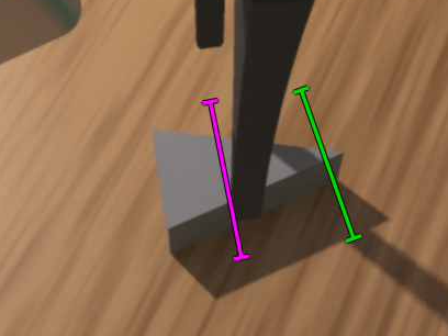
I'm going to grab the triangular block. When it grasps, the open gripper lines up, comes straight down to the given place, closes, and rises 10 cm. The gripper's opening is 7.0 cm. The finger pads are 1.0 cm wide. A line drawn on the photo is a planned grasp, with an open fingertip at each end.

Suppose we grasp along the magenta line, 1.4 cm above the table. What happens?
It's held firmly, and lifts cleanly.
